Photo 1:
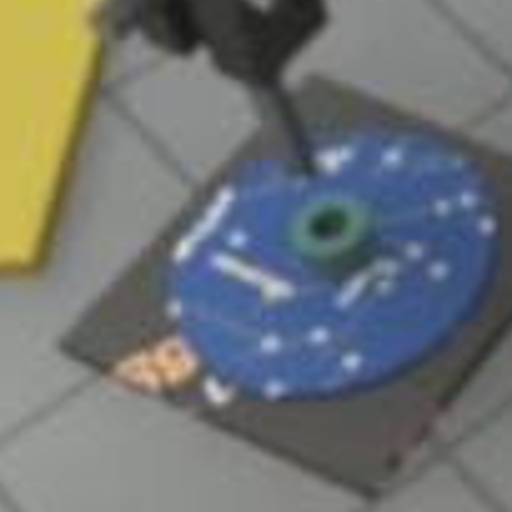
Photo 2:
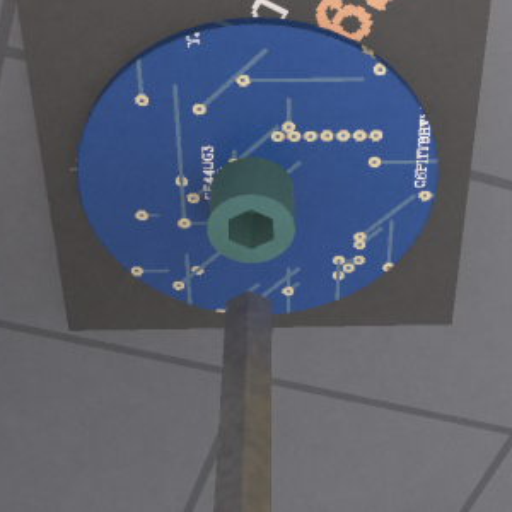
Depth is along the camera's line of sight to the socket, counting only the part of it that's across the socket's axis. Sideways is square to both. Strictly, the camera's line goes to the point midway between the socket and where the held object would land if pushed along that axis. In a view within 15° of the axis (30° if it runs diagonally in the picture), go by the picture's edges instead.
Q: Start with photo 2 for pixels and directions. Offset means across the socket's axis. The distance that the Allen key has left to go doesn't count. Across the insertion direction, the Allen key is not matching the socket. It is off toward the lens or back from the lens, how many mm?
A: Toward the lens, 0.6 mm.

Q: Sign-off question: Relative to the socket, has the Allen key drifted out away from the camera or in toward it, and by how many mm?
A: In toward the camera, 0.6 mm

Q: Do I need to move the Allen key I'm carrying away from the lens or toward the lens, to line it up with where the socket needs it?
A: I need to move it away from the lens.
